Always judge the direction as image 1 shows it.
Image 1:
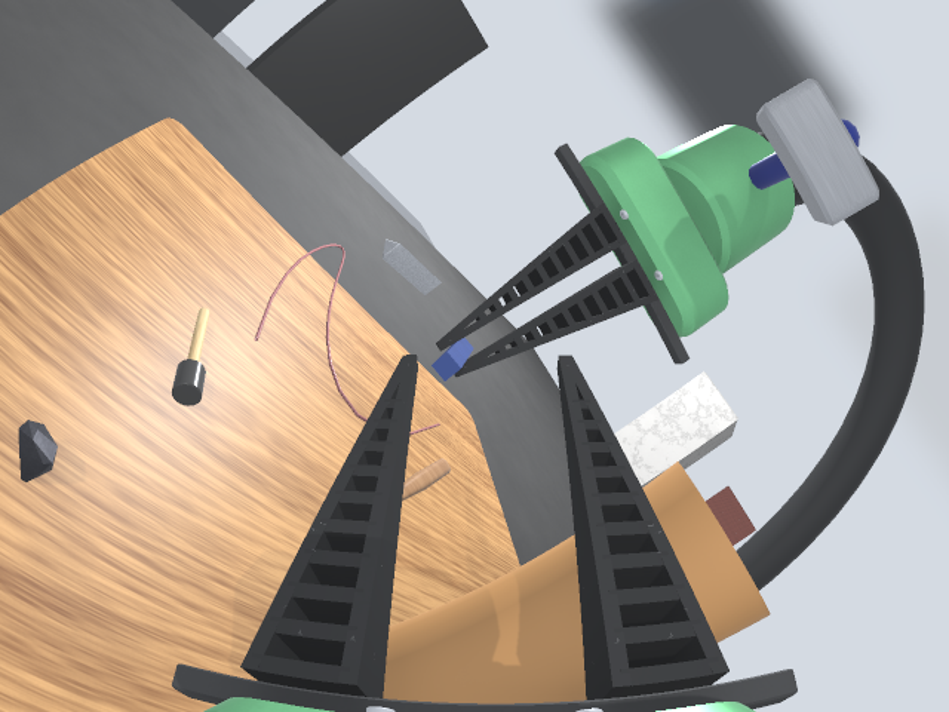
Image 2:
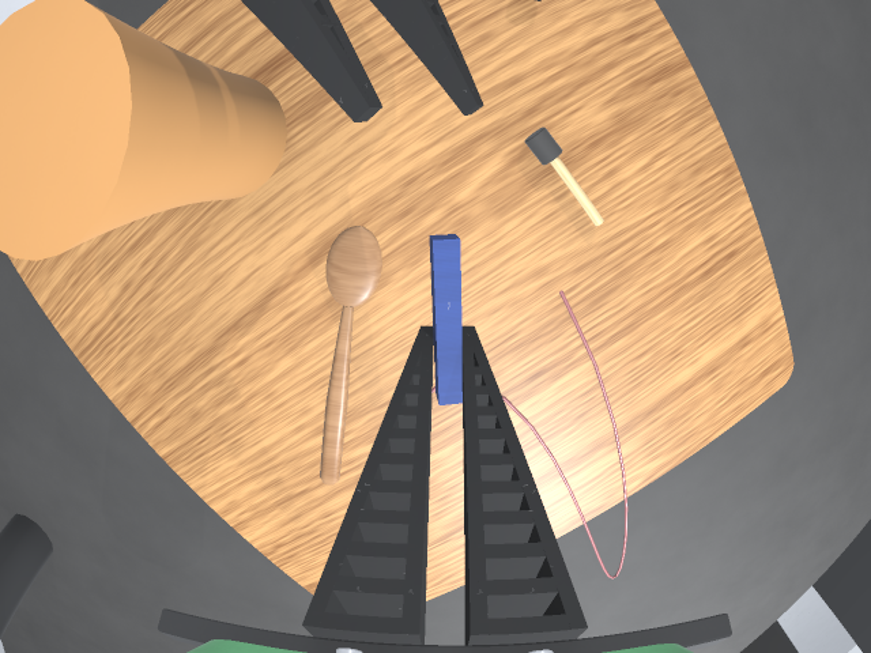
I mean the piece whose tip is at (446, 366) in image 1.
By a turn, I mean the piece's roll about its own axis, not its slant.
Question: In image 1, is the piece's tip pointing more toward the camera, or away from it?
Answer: toward

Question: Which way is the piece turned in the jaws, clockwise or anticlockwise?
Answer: anticlockwise
